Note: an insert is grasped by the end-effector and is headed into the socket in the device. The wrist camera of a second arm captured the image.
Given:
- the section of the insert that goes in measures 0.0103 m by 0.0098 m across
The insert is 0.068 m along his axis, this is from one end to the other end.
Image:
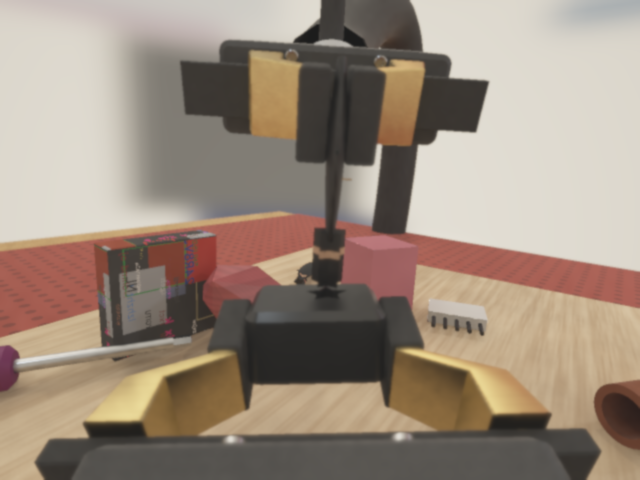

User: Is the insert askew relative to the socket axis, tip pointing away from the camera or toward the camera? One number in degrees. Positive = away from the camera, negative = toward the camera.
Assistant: 5

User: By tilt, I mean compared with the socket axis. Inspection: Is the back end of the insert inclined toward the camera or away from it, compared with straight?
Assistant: The back end is inclined 5° toward the camera.

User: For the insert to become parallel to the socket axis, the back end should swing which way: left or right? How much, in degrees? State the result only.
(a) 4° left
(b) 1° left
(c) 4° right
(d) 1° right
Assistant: a

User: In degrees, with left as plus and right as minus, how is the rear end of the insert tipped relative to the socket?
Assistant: -4°

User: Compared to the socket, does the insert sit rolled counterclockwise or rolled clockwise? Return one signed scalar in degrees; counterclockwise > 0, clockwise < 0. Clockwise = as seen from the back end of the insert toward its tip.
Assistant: 0

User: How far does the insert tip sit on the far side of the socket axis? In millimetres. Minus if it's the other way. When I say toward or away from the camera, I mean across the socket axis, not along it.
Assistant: 2.1

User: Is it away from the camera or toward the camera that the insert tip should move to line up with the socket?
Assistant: Toward
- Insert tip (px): (326, 282)
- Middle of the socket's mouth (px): (326, 292)
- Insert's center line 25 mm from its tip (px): (331, 208)
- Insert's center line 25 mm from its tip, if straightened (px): (325, 207)
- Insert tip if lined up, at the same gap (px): (326, 284)
